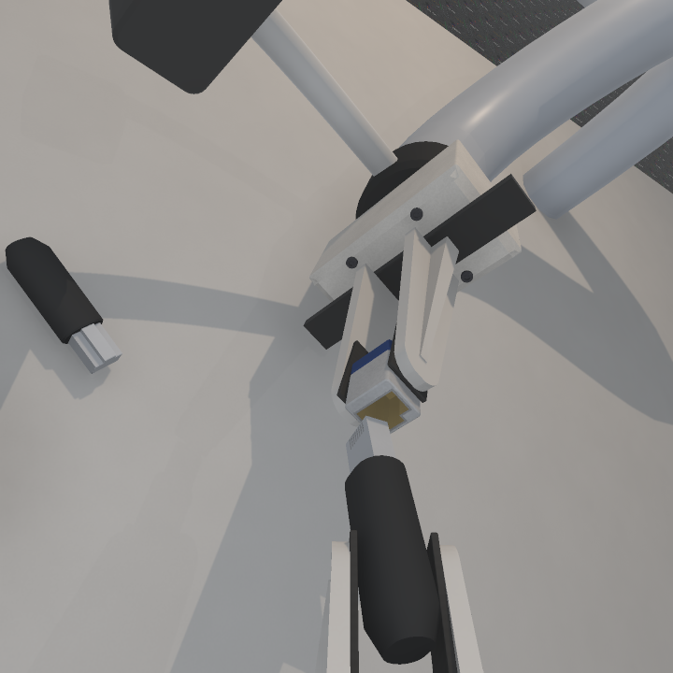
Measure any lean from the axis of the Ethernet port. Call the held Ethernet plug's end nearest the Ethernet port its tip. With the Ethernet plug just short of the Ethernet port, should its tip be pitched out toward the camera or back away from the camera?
Back away from the camera

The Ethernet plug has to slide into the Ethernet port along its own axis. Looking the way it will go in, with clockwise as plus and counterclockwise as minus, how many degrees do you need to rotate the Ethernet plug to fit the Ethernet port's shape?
+22°

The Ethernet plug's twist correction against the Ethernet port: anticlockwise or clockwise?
The twist correction is clockwise.

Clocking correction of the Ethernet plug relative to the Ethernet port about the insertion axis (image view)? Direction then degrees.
CW 22 deg

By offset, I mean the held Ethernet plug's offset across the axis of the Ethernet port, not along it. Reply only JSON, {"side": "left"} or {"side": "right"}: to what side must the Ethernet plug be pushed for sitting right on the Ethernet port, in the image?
{"side": "right"}

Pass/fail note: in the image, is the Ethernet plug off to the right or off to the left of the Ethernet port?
Off to the left

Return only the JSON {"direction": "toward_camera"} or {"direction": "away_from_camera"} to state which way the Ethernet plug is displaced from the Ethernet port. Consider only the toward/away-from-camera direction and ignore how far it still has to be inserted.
{"direction": "away_from_camera"}

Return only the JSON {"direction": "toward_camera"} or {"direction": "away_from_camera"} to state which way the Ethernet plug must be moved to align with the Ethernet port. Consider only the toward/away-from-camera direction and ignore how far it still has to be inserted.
{"direction": "toward_camera"}

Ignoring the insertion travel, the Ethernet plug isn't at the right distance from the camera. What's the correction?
Bring it closer to the camera.

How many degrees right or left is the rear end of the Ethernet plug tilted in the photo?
13° right.

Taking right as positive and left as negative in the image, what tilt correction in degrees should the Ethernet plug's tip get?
13°

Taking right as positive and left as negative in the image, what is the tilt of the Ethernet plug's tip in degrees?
-13°
